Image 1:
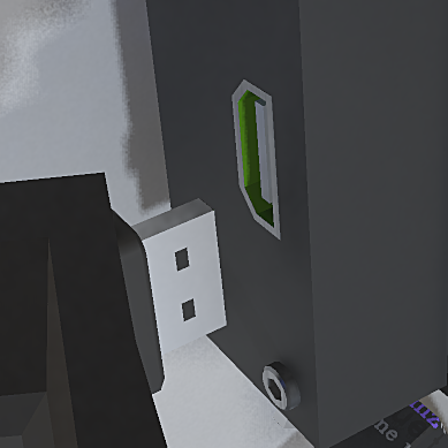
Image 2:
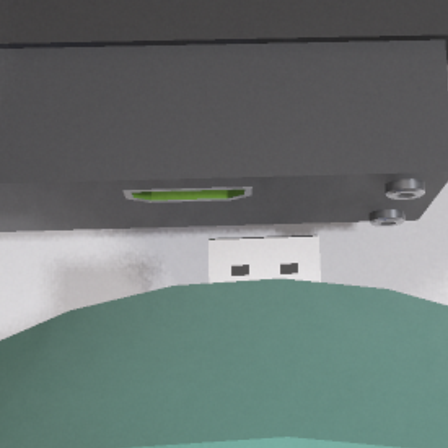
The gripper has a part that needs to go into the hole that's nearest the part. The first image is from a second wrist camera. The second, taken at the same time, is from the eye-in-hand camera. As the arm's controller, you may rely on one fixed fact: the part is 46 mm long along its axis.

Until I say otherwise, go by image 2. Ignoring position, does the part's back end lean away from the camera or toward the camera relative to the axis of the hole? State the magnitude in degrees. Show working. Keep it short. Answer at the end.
If it were straight, the part would be seen about 79° from end-on
It's seen about 79° from end-on
Its back end leans 79 - 79 = 0°
So: 0°
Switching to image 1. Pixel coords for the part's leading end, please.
(210, 257)
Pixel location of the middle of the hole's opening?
(255, 155)
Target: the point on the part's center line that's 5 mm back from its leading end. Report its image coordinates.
(167, 276)
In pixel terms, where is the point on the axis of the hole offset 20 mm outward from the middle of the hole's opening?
(74, 230)
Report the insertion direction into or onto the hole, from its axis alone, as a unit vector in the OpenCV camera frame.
[0.89, -0.32, 0.33]
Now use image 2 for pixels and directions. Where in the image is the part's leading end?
(263, 239)
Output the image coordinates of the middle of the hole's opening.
(188, 194)
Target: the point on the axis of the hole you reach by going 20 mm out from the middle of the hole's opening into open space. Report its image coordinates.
(191, 349)
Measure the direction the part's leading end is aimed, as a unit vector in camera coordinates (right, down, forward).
[-0.04, -0.97, 0.24]
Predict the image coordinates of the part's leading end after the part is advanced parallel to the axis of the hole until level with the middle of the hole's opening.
(261, 192)
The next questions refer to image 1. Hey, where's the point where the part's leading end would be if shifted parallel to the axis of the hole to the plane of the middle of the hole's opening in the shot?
(262, 234)
